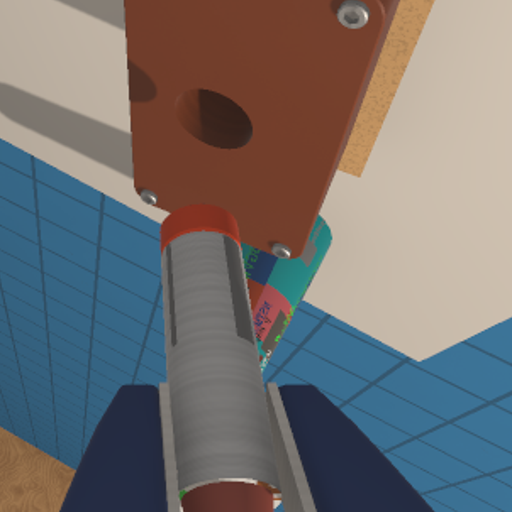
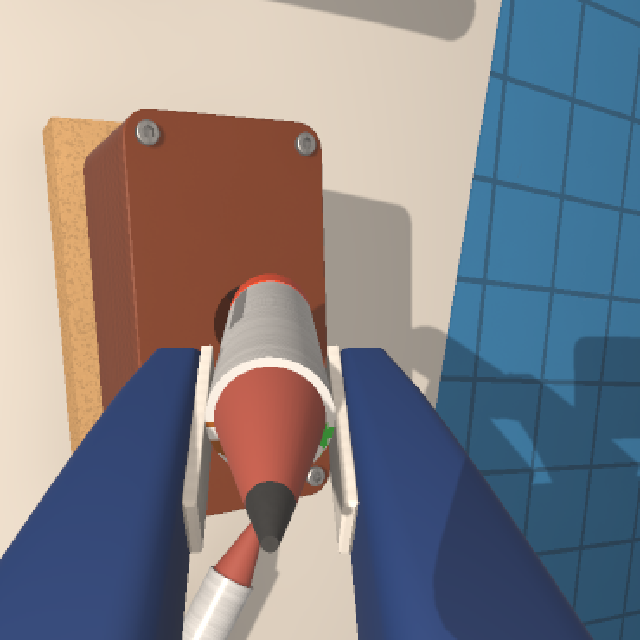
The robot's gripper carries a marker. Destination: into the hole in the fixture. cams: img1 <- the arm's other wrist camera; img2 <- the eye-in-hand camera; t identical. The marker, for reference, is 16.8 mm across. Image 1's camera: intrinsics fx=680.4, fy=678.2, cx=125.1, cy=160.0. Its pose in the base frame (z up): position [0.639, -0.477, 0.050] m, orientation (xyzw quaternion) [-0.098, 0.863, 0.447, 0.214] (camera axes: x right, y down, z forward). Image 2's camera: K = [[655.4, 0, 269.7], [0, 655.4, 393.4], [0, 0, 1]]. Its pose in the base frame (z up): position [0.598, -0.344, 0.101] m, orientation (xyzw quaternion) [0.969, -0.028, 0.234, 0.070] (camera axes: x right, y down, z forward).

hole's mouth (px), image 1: [212, 120]
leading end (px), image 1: [198, 227]
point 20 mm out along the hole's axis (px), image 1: [177, 182]
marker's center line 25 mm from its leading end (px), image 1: [208, 324]
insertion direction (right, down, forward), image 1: [0.46, -0.73, 0.51]
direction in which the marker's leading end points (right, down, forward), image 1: [0.00, -0.67, 0.74]
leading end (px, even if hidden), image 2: [270, 313]
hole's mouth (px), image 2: [250, 324]
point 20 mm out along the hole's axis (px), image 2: [289, 326]
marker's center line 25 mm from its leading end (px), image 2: [270, 347]
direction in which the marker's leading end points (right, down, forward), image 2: [0.00, -0.36, 0.93]
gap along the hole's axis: 26.5 mm
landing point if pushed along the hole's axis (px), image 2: [220, 311]
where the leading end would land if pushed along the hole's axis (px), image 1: [243, 140]
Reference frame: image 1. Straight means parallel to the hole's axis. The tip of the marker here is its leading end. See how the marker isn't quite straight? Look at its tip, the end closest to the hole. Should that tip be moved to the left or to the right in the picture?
Right
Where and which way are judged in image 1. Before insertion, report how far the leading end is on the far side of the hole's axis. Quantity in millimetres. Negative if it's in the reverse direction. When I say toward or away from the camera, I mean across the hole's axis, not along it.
1.7
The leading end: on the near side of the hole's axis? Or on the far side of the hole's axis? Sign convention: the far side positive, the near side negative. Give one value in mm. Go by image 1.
1.7
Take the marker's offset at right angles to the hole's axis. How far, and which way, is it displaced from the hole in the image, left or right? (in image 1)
8.6 mm right
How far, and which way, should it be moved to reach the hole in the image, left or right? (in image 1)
8.6 mm left
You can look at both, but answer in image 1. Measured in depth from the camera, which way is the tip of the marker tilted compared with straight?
Away from the camera
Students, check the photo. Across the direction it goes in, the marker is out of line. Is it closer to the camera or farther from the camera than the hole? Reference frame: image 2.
Closer
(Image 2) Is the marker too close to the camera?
Yes.
